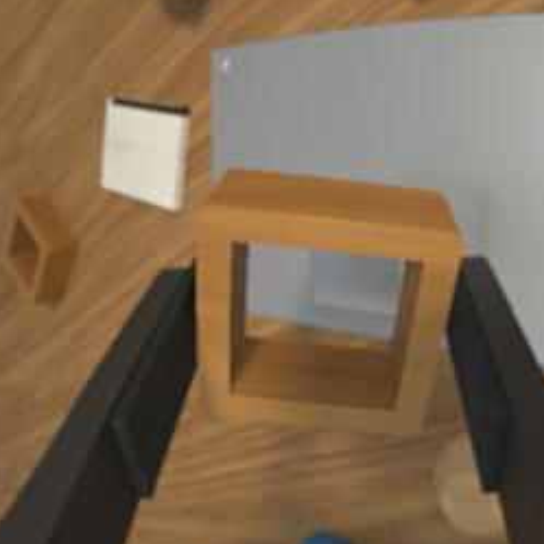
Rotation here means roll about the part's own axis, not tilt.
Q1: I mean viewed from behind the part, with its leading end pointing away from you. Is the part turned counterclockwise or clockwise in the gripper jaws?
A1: Clockwise
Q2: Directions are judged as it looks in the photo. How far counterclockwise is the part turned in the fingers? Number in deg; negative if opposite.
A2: -9.2
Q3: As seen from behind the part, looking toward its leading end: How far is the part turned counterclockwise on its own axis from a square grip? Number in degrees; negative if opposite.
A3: -9.2
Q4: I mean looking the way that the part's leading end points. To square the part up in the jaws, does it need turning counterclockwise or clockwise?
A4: Counterclockwise
